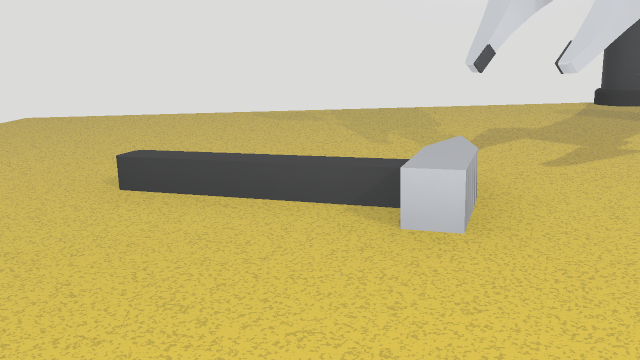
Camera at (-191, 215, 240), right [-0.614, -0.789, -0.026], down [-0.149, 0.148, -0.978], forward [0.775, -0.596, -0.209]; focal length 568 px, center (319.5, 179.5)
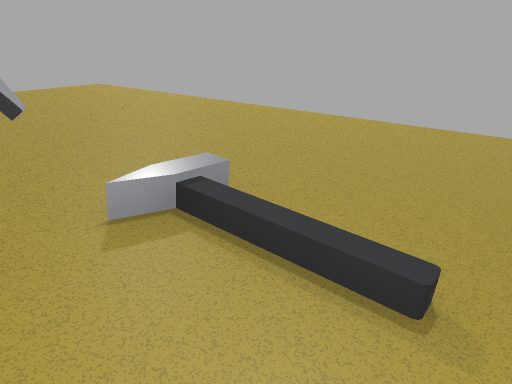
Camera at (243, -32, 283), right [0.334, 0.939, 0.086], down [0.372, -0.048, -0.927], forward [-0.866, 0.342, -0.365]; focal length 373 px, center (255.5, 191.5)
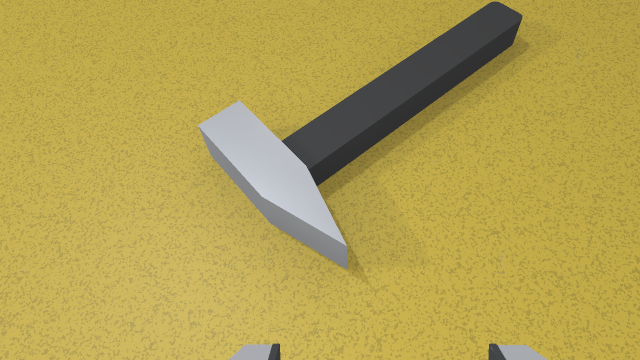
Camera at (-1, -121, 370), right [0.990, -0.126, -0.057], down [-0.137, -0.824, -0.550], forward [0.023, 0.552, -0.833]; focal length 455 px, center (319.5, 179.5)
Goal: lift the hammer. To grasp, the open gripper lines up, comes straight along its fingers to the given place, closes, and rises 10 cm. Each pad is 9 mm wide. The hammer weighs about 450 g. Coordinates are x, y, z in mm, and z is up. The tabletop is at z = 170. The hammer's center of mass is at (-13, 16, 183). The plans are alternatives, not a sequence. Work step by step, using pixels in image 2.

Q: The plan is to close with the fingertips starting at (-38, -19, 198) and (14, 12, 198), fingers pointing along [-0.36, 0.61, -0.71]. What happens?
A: Open fingertips: (137, 156) and (190, 178)
Their height above the table: 28 mm
Way in: clear.
The fingers overlap it by 1 mm from their tips.
They meet a corner or a slope.
That's too steep for friction to hold.
Answer: It slips out as the fingers close.

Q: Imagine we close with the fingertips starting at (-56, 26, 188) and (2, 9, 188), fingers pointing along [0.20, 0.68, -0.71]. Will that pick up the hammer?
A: Open fingertips: (192, 160) and (182, 186)
Their height above the table: 18 mm
Way in: a finger hits the hammer at (162, 175).
Answer: No

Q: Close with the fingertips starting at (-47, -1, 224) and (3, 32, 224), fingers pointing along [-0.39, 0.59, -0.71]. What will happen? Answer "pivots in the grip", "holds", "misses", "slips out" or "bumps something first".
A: Open fingertips: (160, 119) and (219, 135)
Their height above the table: 54 mm
Way in: clear.
Between the pads: nothing. They close 36 mm short of it.
Answer: misses
